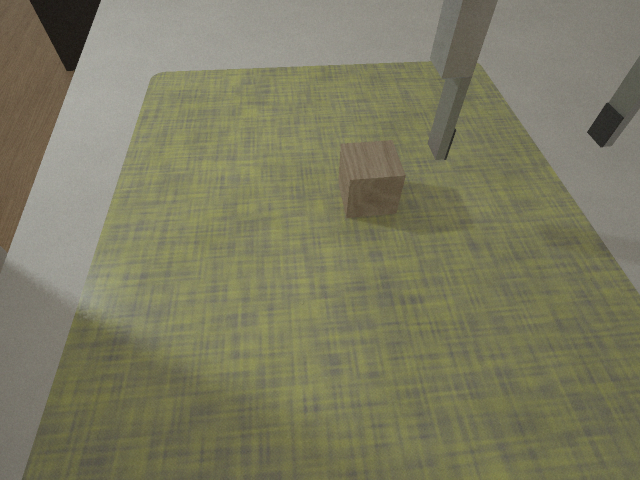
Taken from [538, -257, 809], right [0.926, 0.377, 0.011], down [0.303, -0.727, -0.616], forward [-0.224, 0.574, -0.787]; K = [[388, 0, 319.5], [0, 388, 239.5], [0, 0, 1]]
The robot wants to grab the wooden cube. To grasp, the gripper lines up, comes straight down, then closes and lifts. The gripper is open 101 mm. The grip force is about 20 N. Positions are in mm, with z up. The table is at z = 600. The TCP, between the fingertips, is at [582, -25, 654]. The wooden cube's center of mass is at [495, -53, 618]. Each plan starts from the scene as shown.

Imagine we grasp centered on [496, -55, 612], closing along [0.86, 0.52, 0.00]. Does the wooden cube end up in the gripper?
Yes

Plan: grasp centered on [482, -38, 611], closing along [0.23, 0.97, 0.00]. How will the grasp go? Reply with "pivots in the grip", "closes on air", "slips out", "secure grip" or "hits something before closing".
slips out

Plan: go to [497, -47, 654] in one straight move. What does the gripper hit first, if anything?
Nothing

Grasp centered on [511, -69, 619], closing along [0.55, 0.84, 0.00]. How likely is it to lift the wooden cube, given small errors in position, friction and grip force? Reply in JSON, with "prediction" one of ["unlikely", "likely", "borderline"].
{"prediction": "unlikely"}

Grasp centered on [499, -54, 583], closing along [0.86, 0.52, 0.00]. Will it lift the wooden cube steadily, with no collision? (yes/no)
no

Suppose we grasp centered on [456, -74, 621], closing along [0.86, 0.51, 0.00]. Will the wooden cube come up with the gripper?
No
